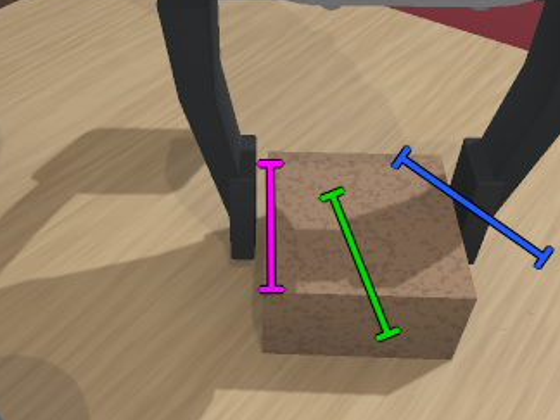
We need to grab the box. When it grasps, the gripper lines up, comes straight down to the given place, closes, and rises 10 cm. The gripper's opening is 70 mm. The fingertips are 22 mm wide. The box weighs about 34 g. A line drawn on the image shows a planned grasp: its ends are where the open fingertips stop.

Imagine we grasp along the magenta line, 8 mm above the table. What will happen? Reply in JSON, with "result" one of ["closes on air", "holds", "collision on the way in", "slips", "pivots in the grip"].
{"result": "collision on the way in"}
